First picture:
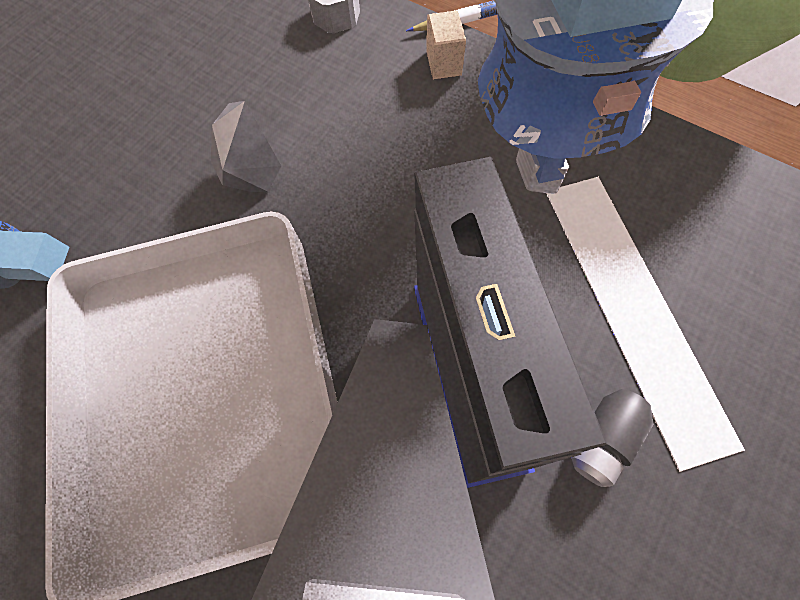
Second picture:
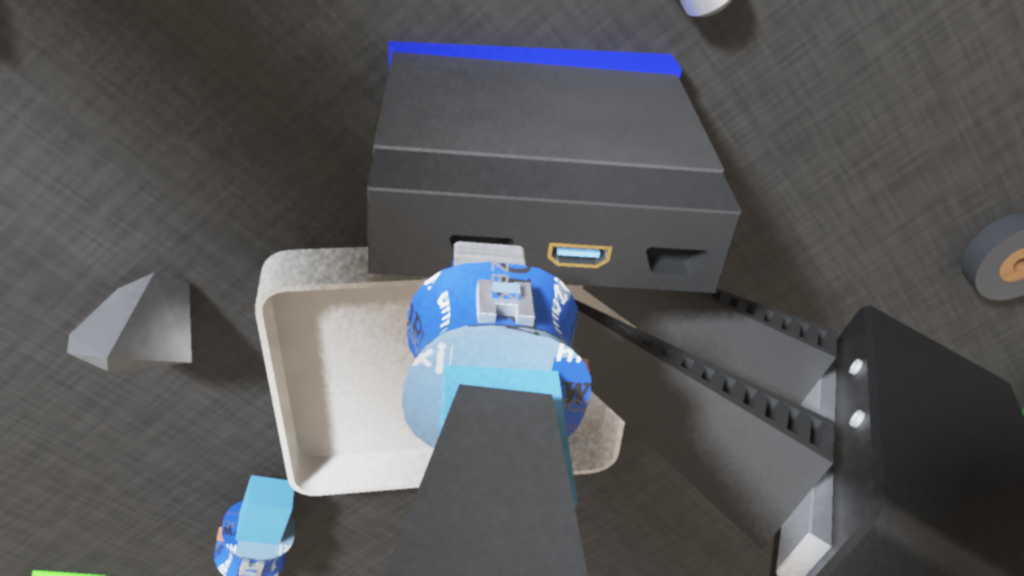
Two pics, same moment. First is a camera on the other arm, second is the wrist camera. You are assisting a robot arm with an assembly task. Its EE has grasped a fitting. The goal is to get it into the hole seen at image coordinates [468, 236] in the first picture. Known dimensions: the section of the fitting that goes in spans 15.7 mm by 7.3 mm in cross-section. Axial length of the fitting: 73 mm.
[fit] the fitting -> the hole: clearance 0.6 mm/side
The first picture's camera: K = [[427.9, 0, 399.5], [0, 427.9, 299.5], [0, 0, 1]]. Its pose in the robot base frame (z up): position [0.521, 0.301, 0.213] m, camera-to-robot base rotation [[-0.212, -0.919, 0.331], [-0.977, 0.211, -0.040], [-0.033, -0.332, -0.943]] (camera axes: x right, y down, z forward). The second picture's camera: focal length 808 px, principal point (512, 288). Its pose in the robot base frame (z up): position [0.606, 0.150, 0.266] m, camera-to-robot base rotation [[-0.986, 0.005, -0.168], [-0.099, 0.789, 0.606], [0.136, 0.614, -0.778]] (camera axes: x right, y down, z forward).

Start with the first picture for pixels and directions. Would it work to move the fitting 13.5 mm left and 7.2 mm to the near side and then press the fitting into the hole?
Yes. It's already straight, so go ahead.
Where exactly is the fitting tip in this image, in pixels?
(534, 172)
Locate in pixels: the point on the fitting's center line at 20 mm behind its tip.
(555, 110)
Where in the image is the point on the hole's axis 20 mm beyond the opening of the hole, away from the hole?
(475, 194)
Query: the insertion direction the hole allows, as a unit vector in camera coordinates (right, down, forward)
[0.05, 0.42, 0.91]
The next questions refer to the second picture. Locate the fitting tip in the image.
(487, 256)
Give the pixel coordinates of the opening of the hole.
(481, 249)
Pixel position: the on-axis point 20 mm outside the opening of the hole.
(481, 297)
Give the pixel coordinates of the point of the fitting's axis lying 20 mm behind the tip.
(491, 312)
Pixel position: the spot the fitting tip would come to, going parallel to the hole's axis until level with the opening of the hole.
(486, 200)
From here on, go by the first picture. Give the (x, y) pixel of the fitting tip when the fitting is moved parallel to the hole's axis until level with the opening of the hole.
(516, 226)
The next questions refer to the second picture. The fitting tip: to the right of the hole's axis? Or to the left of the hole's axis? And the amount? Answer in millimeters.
right, 1.6 mm
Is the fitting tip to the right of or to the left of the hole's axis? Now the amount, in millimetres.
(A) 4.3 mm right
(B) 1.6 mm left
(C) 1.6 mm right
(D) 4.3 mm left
C
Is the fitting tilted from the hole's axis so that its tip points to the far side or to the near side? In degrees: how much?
near side, 1 degree
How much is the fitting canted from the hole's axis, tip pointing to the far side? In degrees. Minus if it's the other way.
-1
